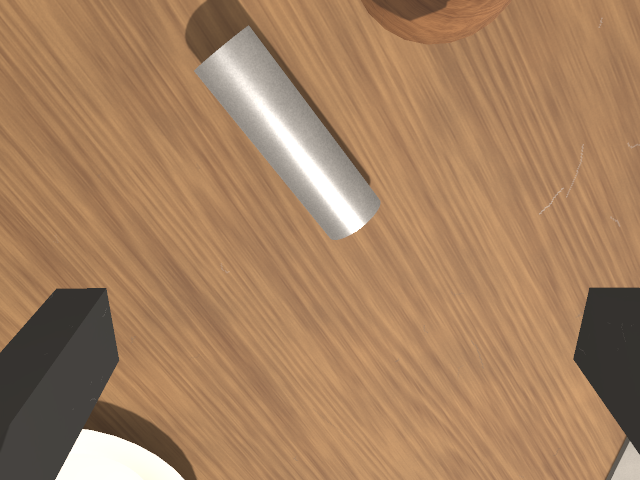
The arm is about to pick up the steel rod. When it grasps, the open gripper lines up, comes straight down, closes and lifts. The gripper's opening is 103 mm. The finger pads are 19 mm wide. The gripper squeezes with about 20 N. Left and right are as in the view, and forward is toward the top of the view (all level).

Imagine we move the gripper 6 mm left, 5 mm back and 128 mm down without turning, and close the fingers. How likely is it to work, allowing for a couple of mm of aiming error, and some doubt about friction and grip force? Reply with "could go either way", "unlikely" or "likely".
could go either way

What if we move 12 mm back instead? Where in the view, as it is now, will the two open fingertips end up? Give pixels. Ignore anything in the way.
[121, 370] and [570, 369]

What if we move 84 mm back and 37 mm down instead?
[186, 473] and [487, 472]
